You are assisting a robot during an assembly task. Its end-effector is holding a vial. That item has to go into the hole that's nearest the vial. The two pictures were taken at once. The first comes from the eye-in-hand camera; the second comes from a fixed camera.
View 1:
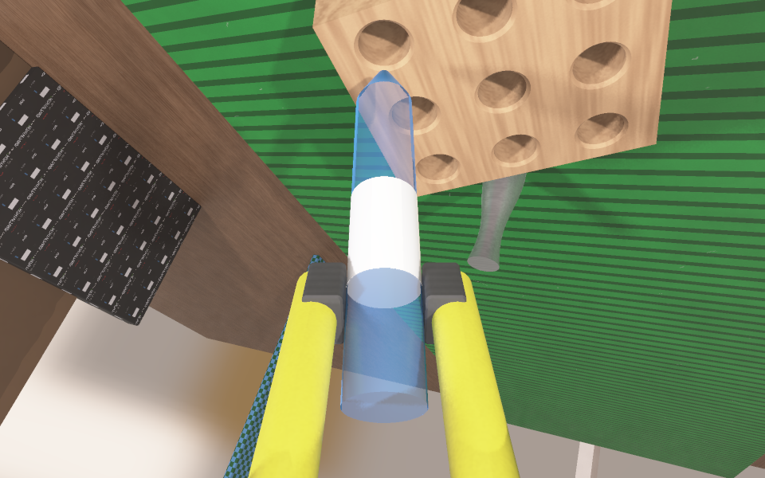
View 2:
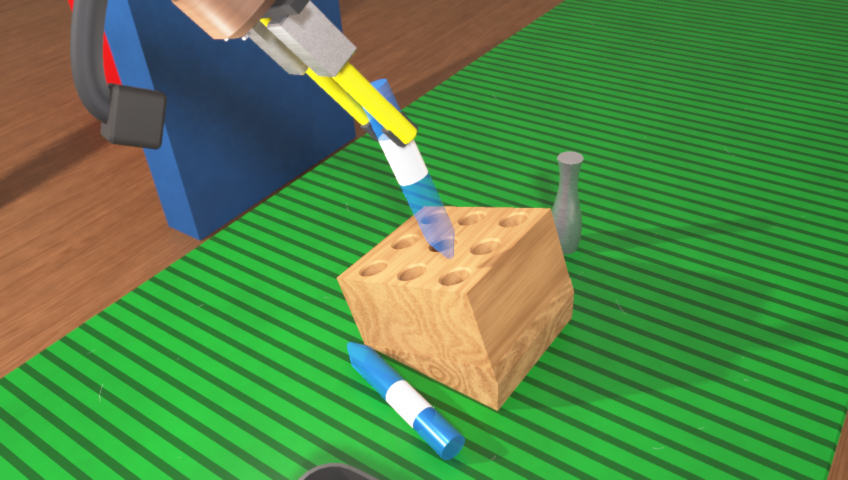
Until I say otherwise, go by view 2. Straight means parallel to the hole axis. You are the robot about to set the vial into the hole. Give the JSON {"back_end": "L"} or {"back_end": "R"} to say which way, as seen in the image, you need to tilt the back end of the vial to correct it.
{"back_end": "R"}

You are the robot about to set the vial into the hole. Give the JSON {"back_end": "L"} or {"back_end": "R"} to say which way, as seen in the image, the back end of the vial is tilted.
{"back_end": "L"}

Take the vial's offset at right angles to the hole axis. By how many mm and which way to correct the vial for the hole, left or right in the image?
1.4 mm left

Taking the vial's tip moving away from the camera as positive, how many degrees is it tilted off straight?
2.3°
